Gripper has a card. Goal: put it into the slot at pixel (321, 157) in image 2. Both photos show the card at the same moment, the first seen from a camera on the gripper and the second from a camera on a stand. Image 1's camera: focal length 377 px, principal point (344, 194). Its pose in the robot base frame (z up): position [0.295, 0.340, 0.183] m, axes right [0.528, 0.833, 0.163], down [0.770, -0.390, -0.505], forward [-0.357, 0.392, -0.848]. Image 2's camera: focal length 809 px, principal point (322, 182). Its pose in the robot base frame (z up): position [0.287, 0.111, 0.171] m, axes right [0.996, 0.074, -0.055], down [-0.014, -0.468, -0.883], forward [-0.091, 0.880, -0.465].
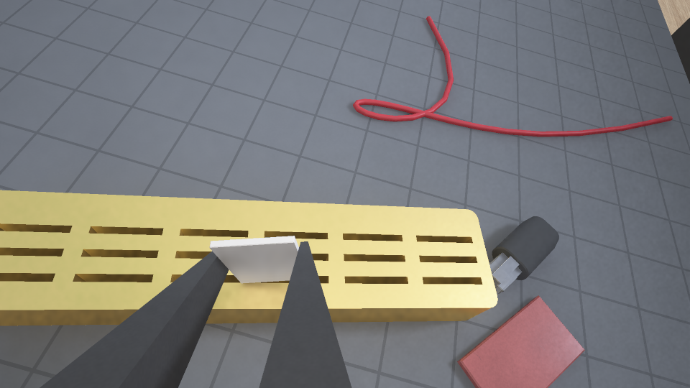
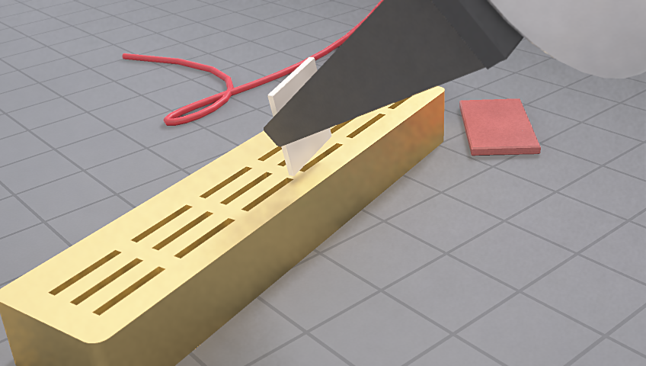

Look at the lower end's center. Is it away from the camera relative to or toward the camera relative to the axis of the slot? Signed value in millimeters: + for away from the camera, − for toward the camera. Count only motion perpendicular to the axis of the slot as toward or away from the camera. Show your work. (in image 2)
Image 2: lower end at (311, 155), slot at (321, 157)
Image 1: lower end at (275, 278), slot at (295, 279)
Let g be the gap along the axis, d the offset away from image 2's camera, and s the offset to the right in image 2
s ≈ -3.5 mm
In image 2 it looks 0.7 mm out along the axis: 0.9 g + 0.44 d = 0.7
In image 1 it looks -7.1 mm across the axis (right is positive): 0.72 d + 0.69 s = -7.1
Solving: g = 4.0 mm, d = -6.5 mm
Final answer: -6.5
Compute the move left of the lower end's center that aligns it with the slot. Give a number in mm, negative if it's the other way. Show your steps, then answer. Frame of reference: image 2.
Lower end at (311, 155), slot at (321, 157)
Gap along the axis ≈ 3.9 mm
Pushed straight in, it lands at (311, 165)
Its miss has a component of 9.9 px left
Scale that way ≈ 2.86 px/mm
Offset = 9.9 / 2.86 = 3.5 mm
Final answer: -3.5
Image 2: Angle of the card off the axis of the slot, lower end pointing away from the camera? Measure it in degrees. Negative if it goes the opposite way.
9
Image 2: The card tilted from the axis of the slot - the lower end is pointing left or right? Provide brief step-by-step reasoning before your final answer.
Lower end at (311, 155)
30 mm back along its center line: (292, 80)
If it were straight, that would be at (305, 73)
The difference has a component of 12.9 px left
At about 3.08 px/mm, that's 12.9 / 3.08 = 4.2 mm
Its tail end leans asin(4.2 / 30) = 8° that way, so its lower end points right
Final answer: Right
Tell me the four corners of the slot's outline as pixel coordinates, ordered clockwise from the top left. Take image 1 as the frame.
(261, 275), (328, 276), (328, 283), (260, 282)
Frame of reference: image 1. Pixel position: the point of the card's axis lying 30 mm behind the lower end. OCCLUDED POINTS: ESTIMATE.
(253, 244)
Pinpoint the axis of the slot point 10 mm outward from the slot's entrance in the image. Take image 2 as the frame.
(319, 131)
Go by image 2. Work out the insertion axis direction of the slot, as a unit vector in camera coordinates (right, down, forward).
[0.06, 0.88, 0.47]
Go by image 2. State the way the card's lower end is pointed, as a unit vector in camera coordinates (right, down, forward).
[0.19, 0.78, 0.60]
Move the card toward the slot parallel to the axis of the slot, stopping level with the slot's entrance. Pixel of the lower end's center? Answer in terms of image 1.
(275, 282)
